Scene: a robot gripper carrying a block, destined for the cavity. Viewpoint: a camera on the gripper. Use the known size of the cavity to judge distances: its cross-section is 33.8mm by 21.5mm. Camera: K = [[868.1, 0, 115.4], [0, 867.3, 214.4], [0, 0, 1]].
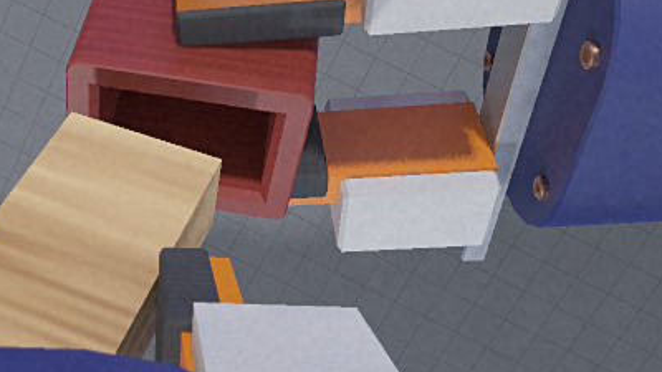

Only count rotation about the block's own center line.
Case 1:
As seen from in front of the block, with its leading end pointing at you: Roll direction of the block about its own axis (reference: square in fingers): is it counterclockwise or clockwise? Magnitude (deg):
0°
